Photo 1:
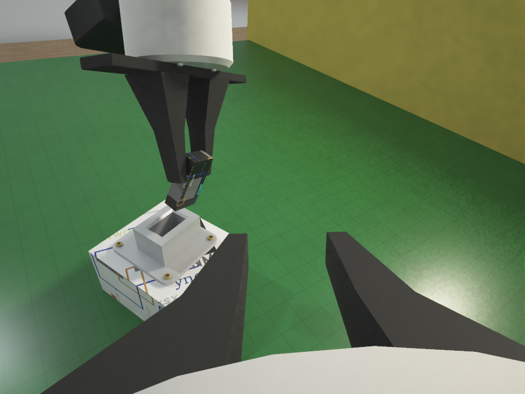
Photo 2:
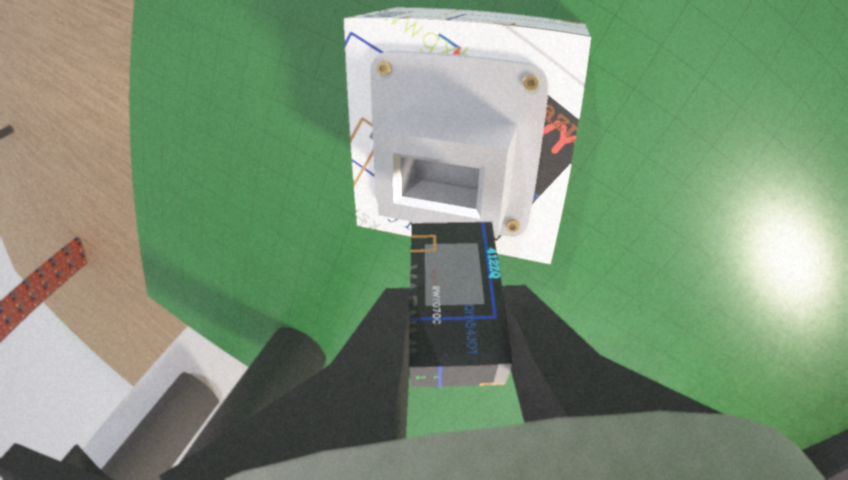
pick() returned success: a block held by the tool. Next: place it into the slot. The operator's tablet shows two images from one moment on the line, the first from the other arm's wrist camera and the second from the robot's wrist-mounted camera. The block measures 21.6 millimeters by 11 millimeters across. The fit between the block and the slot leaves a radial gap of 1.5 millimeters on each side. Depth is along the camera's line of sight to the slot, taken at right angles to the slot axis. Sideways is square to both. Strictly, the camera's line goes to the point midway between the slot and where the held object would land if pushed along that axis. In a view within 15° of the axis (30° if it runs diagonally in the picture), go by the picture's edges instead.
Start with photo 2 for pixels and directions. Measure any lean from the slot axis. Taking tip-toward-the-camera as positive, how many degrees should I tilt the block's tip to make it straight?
-4.7 degrees
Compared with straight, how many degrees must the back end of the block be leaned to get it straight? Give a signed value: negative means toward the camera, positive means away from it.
-4.7°
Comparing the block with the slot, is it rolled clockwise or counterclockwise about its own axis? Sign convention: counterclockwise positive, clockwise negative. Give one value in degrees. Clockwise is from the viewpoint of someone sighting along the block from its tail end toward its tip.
0.0
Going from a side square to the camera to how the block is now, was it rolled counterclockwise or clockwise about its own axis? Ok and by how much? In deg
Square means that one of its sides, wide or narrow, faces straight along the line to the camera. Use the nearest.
clockwise, 4.0 degrees
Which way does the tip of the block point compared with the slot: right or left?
Left
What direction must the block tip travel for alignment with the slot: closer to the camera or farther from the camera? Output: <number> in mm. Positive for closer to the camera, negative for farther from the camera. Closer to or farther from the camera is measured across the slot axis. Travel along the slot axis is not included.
2
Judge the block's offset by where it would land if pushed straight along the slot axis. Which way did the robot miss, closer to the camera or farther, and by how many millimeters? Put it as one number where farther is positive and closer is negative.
+2 mm
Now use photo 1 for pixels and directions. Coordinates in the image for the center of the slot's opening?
(167, 222)
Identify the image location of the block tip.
(180, 203)
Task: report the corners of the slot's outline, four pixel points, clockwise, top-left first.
(148, 227), (172, 210), (185, 217), (161, 235)
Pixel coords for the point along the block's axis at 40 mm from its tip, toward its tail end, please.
(197, 158)
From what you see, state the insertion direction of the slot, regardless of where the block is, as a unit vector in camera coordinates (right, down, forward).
[-0.07, 0.78, 0.62]
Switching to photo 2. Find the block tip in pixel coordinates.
(451, 235)
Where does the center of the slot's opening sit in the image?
(436, 185)
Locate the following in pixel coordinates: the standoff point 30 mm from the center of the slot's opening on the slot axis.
(401, 239)
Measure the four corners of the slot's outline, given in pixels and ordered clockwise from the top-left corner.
(398, 158), (478, 171), (475, 212), (399, 199)
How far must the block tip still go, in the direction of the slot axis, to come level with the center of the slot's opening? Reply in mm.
16 mm
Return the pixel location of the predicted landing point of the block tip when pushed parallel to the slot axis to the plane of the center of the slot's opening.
(465, 208)
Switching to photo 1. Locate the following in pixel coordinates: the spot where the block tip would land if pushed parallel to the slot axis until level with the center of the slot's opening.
(181, 219)
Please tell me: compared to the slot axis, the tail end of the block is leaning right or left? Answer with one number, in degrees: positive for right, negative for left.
22.3
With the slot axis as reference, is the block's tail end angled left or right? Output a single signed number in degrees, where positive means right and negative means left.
22.3
